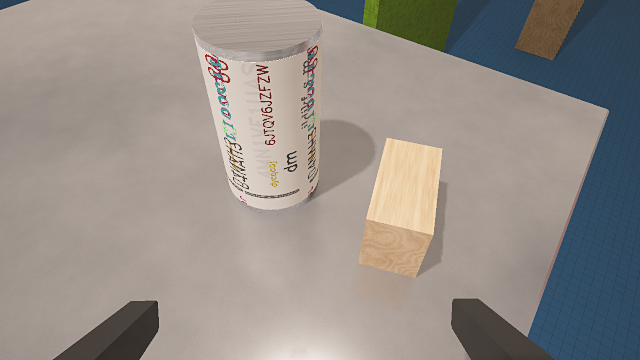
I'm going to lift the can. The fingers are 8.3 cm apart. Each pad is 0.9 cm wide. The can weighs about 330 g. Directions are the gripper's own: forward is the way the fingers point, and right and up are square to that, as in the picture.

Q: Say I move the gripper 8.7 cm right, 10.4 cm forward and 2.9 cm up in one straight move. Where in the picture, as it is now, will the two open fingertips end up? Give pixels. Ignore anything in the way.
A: (391, 170) and (541, 171)

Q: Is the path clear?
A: Yes

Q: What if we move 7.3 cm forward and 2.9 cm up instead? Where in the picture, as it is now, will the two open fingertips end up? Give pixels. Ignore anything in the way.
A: (217, 177) and (397, 177)

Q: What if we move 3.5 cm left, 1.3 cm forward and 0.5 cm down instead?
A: (63, 311) and (328, 309)

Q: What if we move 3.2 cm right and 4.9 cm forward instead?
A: (284, 255) and (484, 254)

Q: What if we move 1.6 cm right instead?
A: (215, 313) and (506, 311)

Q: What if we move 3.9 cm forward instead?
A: (198, 264) and (415, 263)

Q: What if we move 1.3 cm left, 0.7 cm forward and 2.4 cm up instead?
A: (119, 223) and (404, 223)
